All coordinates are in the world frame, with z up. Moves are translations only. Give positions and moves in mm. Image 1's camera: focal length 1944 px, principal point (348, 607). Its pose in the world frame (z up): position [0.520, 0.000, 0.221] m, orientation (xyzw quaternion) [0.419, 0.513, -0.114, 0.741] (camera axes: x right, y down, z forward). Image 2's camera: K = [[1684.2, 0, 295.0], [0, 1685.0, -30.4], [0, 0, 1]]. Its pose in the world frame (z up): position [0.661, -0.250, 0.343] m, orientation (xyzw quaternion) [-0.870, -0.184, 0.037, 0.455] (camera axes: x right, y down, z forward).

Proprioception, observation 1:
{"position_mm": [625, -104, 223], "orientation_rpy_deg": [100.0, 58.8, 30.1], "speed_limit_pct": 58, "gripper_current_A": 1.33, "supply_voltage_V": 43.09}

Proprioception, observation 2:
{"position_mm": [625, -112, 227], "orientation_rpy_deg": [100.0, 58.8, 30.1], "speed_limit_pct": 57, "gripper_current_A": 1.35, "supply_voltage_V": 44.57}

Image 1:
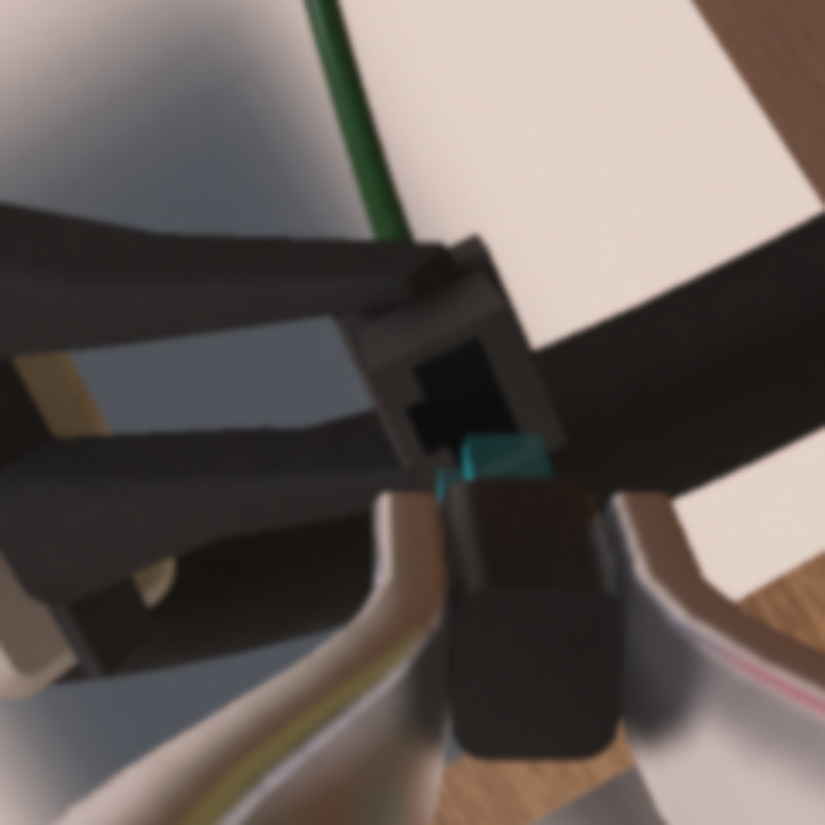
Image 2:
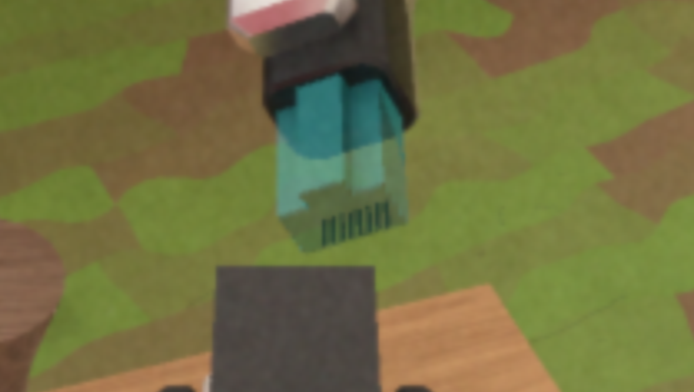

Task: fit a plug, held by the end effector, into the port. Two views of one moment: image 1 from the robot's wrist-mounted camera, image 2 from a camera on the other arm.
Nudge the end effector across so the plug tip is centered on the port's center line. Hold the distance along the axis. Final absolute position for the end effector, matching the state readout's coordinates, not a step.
[621, -114, 226]
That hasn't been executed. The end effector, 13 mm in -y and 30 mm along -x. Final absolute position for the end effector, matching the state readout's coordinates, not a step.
[595, -125, 227]
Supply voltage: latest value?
44.57 V
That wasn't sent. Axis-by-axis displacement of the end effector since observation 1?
[0, -8, 4]
